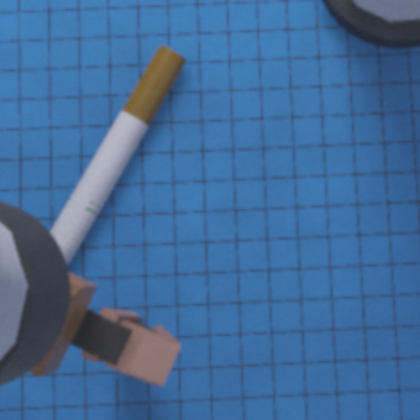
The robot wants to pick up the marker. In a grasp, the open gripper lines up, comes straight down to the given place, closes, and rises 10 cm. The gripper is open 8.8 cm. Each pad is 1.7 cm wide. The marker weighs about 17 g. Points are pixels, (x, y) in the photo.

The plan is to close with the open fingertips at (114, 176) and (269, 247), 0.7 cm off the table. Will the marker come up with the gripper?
No.
